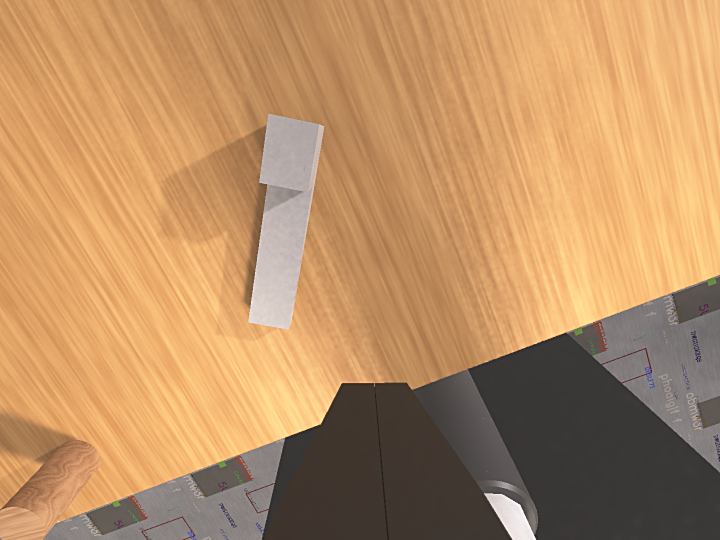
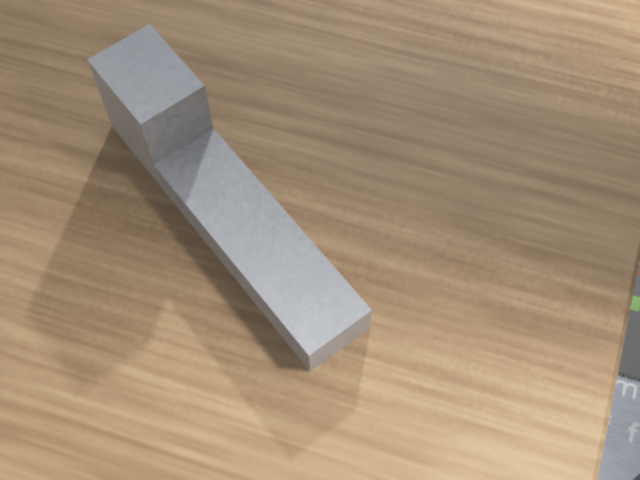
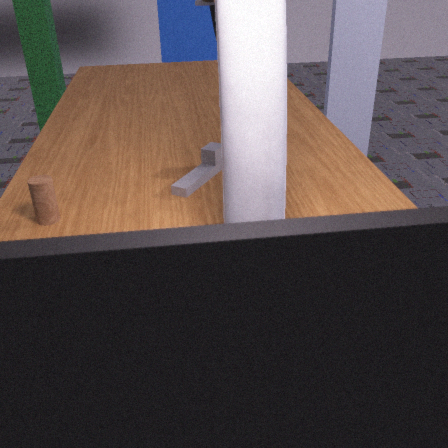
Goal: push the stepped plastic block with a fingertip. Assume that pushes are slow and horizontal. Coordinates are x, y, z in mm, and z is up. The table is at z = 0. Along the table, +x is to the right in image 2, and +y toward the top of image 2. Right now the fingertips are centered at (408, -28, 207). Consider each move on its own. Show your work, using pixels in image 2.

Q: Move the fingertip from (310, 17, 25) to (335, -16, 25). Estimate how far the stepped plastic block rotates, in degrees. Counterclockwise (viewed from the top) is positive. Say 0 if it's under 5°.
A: Center of mass: (205, 173)
Path: (84, 20) to (136, 82)
The line of the push goes through the center of mass.
That leaves almost no lever to turn it.
Answer: 0

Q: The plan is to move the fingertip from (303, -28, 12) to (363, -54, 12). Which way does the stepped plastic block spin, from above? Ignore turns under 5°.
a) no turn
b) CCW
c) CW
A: Center of mass: (205, 173)
Path: (61, 128) to (205, 180)
Looking along the push, its line passes 1 mm right of the center of mass.
The fingertip meets that side 60° from head-on, so it slides along it, and the force ends up left of the center of mass.
That turns it clockwise.
Answer: c

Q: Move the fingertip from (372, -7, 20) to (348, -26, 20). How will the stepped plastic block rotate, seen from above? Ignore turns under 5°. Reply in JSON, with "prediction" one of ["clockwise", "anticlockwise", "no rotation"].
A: Center of mass: (205, 173)
Path: (233, 72) to (170, 110)
Looking along the push, its line passes 30 mm right of the center of mass.
Pushing on the right turns it counterclockwise.
Answer: {"prediction": "anticlockwise"}
